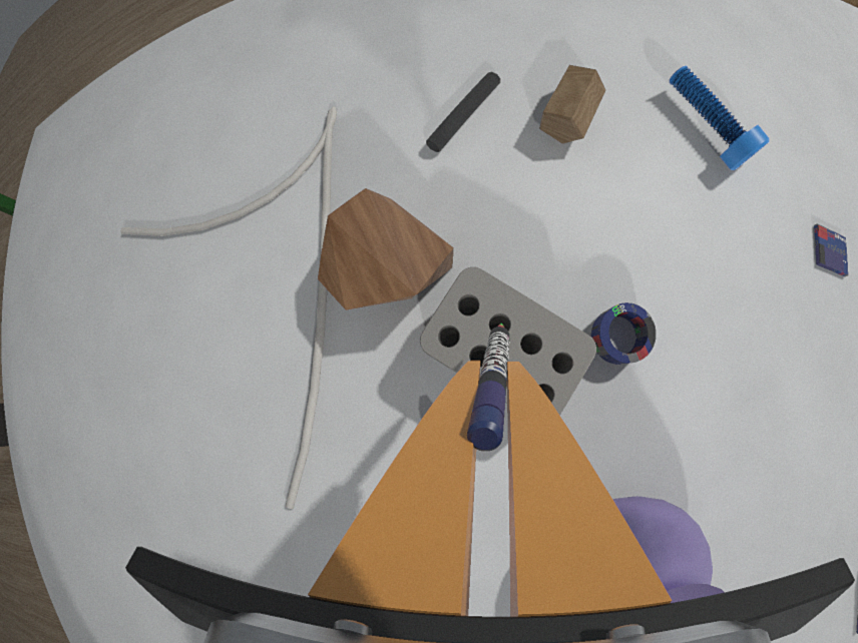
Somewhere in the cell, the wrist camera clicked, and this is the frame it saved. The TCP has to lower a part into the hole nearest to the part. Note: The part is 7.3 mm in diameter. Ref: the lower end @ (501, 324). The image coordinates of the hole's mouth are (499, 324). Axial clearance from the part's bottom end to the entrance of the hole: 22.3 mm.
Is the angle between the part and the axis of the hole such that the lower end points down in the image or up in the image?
up

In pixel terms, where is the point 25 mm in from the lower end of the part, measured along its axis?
(498, 344)

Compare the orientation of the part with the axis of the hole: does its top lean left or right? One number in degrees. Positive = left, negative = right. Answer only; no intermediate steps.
+5.0

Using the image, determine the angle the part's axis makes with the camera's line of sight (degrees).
15.4

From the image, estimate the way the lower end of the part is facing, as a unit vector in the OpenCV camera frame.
[0.06, -0.30, 0.95]

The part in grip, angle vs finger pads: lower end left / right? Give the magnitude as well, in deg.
2.9° right

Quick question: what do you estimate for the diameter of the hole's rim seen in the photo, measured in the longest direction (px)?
22

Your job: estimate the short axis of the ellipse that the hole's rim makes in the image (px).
22

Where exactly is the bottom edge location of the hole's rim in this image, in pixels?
(499, 335)

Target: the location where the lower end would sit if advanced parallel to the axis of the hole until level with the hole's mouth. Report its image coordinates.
(498, 331)

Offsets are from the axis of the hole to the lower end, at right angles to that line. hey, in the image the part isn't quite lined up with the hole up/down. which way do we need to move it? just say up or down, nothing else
up

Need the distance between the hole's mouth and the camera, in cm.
18.4 cm
